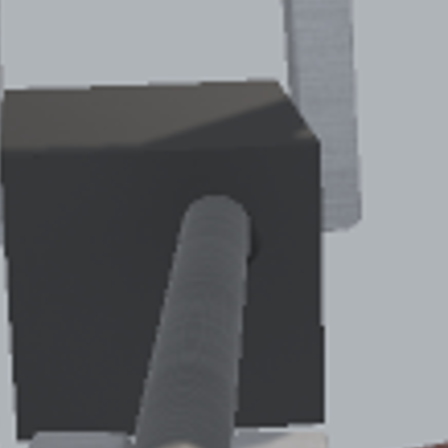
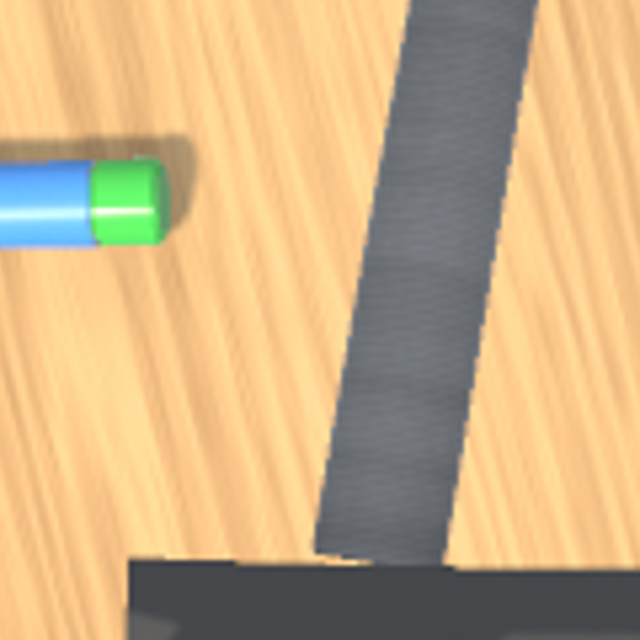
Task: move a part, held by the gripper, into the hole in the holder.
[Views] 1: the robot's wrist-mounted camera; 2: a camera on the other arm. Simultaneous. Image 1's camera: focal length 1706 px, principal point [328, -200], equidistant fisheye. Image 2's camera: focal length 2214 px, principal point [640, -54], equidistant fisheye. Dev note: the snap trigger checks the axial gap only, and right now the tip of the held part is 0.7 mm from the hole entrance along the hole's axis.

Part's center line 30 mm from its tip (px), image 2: [468, 31]

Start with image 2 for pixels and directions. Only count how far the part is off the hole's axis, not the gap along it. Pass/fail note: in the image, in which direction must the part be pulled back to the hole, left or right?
Left

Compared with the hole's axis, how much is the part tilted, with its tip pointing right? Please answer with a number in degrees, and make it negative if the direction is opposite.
-8

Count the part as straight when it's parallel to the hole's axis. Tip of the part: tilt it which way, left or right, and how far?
8° to the right
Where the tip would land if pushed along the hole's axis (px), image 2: [376, 576]
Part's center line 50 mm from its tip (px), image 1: [190, 391]
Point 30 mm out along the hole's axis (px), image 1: [264, 337]
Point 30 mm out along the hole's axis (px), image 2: [375, 52]

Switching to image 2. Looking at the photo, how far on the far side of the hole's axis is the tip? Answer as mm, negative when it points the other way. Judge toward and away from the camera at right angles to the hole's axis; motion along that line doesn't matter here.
-1.9

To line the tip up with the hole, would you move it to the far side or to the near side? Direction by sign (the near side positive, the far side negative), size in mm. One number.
-1.9
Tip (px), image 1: [216, 227]
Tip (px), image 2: [376, 563]
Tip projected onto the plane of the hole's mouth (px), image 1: [215, 225]

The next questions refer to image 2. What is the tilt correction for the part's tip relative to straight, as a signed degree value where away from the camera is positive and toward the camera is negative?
-3°
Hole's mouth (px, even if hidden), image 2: [359, 578]
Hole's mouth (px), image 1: [226, 240]
